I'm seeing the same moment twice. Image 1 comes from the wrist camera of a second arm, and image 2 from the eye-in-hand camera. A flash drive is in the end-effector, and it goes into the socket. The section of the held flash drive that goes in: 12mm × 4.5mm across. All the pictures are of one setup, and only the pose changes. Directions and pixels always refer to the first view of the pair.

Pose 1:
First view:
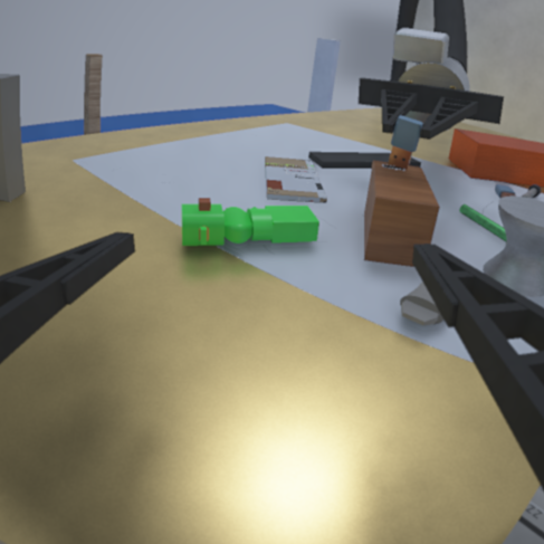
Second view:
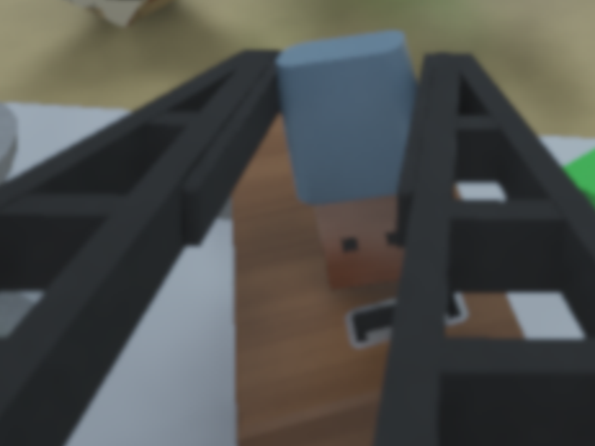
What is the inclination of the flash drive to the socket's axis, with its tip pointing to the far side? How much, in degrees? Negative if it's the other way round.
6
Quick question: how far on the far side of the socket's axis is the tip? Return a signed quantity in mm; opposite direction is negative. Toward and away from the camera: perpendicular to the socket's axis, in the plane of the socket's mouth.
-4.7
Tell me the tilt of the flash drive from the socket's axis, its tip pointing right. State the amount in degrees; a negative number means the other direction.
-5
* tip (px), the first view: [397, 165]
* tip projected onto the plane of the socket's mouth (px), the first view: [397, 170]

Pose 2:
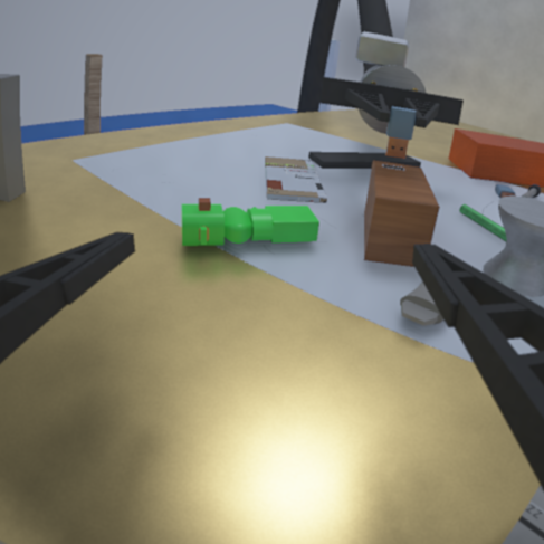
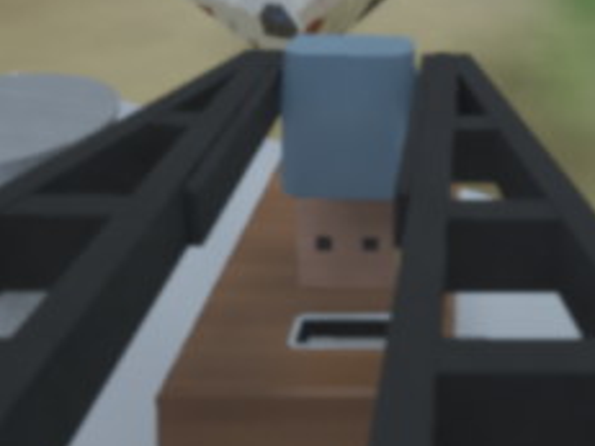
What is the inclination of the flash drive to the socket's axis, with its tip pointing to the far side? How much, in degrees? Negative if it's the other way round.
0
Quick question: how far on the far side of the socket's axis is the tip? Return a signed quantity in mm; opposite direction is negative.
0.0
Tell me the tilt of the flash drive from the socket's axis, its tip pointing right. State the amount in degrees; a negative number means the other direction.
0
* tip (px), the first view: [395, 156]
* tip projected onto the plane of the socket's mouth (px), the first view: [393, 167]

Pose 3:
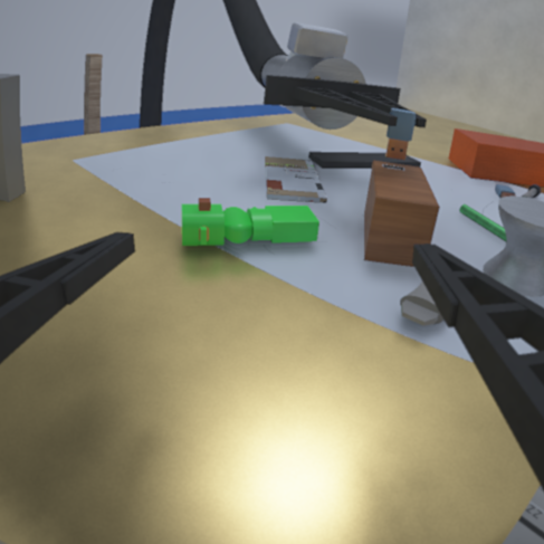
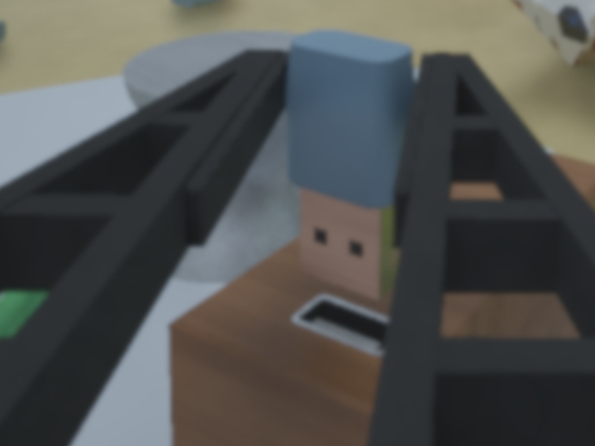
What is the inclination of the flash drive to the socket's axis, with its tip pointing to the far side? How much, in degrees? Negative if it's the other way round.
0
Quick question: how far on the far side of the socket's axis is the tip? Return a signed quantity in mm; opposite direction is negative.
0.0
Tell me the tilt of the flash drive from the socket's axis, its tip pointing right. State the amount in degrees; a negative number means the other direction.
0
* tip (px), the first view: [395, 157]
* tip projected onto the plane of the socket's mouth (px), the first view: [393, 167]

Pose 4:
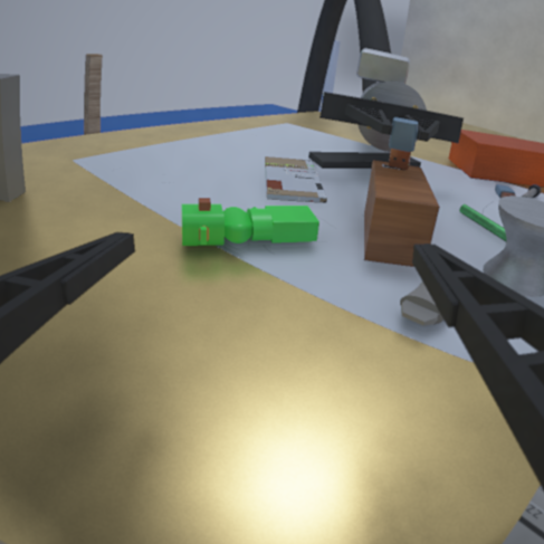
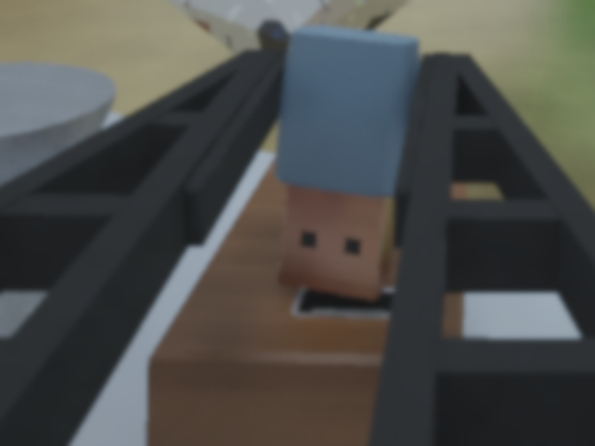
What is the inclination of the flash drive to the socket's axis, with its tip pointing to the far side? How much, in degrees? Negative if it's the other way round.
6
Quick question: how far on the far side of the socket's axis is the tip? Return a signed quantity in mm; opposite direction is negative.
-1.3
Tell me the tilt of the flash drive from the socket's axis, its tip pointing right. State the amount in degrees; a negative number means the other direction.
1
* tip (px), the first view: [398, 167]
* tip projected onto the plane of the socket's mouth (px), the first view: [398, 168]
